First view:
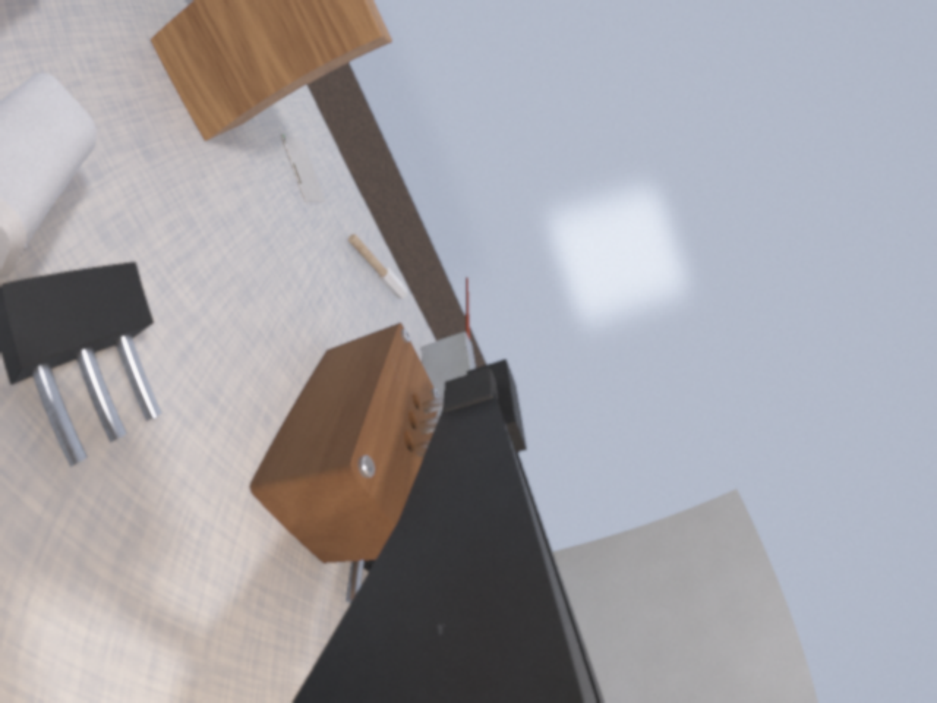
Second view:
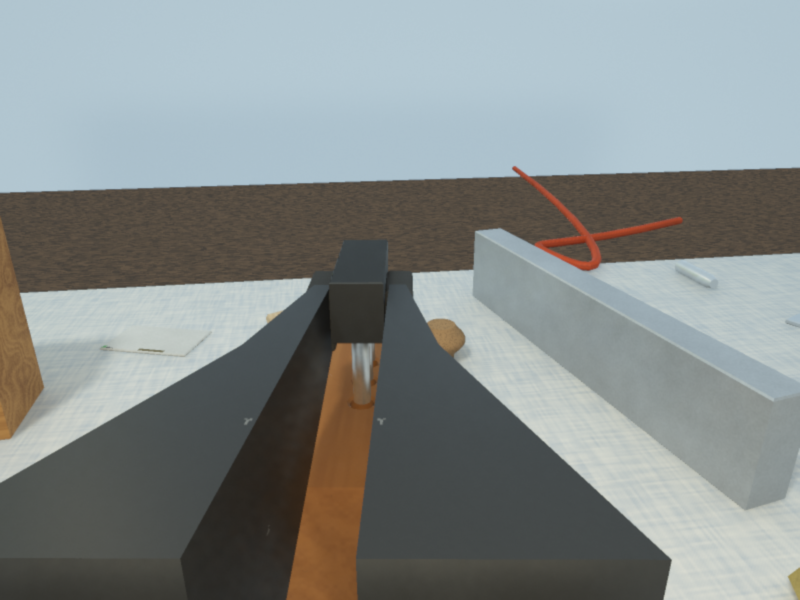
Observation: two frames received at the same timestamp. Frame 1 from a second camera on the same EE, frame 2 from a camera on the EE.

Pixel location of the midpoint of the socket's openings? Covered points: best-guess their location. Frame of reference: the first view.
(413, 420)
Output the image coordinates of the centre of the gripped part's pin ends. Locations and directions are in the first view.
(421, 427)
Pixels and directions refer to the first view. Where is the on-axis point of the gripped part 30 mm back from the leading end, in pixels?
(499, 405)
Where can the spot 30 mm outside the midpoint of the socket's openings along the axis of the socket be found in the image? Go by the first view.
(487, 398)
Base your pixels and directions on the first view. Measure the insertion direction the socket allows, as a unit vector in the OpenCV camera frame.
[-0.94, 0.30, 0.17]
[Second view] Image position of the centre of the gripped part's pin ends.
(365, 378)
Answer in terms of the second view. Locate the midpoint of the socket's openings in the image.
(364, 380)
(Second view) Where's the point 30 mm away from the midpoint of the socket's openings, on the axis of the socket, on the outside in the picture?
(361, 286)
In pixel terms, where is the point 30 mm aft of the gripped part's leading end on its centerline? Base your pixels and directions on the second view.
(362, 280)
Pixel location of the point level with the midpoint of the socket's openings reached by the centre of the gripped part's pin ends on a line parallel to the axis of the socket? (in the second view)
(365, 389)
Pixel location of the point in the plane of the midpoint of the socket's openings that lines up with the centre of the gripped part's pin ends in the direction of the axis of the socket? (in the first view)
(411, 430)
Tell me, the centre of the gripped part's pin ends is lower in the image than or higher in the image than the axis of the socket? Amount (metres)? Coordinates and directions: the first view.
Lower, 0.0037 m
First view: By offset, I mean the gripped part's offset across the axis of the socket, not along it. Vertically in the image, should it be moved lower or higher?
Higher
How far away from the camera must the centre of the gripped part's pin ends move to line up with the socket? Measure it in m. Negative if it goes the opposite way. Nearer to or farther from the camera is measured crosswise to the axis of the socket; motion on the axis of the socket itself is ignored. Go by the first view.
+0.0041
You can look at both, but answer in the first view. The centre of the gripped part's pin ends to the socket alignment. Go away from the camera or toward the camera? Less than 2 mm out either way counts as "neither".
Away
